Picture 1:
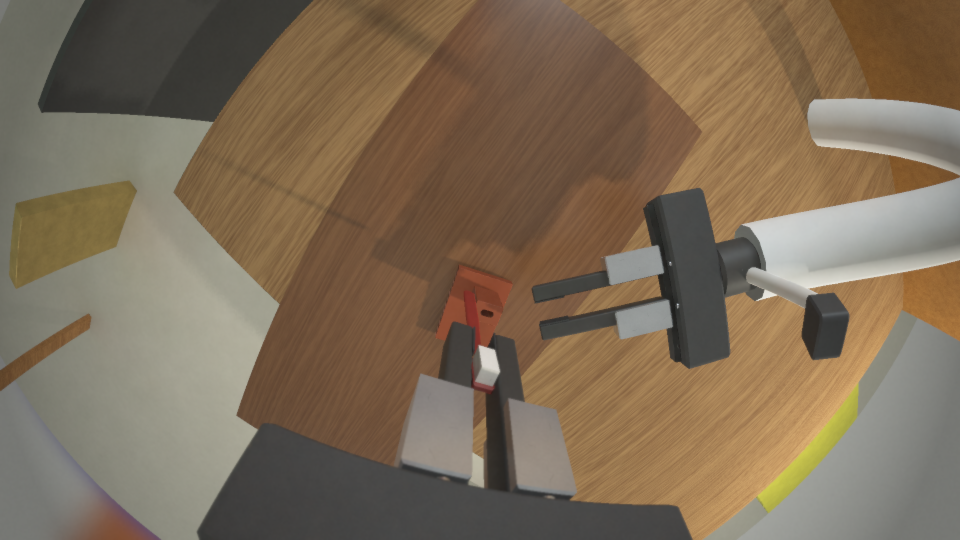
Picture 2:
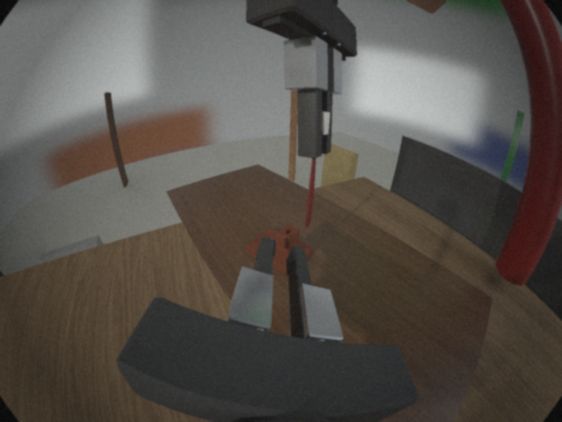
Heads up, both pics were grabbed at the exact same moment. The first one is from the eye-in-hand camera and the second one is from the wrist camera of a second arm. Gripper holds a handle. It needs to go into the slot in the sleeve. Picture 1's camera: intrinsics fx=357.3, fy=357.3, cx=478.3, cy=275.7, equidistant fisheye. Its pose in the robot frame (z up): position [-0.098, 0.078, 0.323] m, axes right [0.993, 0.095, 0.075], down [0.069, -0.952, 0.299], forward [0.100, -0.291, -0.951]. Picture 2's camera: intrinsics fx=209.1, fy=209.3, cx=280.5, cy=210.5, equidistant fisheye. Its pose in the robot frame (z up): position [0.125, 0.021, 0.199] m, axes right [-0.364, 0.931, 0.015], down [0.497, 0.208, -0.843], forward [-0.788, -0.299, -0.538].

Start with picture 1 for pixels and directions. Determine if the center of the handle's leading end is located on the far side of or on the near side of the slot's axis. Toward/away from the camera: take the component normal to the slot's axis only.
near side
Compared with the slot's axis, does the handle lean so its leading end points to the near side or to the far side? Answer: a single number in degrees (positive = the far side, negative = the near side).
0
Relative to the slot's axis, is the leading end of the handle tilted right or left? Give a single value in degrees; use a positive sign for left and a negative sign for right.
0
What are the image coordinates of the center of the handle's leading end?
[468, 292]
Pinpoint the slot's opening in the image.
[487, 313]
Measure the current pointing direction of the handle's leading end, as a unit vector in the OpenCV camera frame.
[-0.07, -0.30, 0.95]
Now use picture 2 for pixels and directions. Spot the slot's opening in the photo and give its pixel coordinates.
[288, 231]
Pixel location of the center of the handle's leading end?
[307, 226]
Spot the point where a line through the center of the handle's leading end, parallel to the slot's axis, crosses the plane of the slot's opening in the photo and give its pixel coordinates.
[307, 226]
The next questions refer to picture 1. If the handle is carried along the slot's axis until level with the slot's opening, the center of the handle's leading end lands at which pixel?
[468, 291]
